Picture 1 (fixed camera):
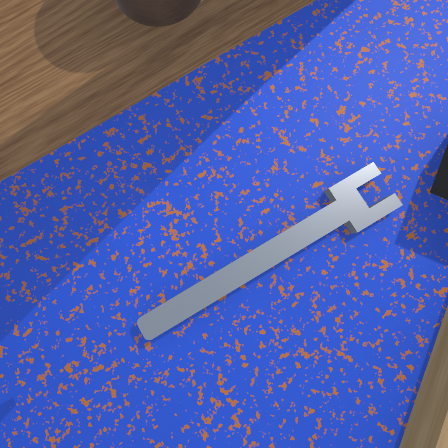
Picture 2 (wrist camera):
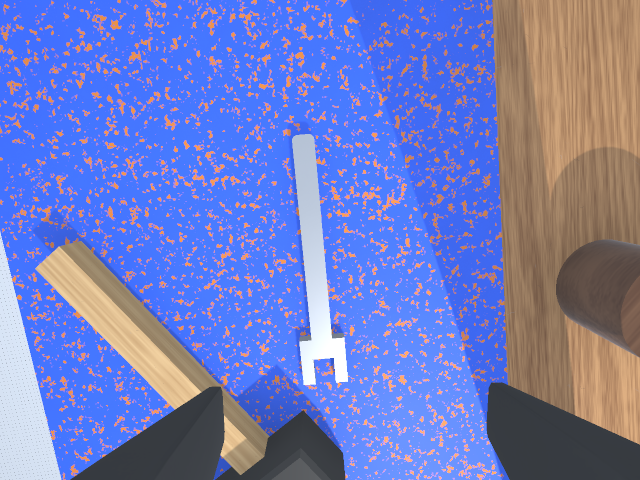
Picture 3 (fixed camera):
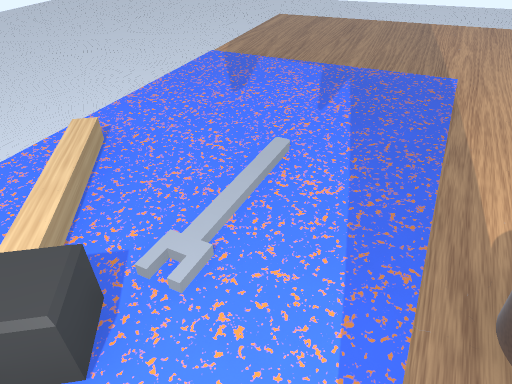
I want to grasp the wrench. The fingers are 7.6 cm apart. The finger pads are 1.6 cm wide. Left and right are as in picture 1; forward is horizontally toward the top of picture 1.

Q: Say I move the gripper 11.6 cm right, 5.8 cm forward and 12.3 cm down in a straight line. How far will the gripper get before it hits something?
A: About 15.9 cm
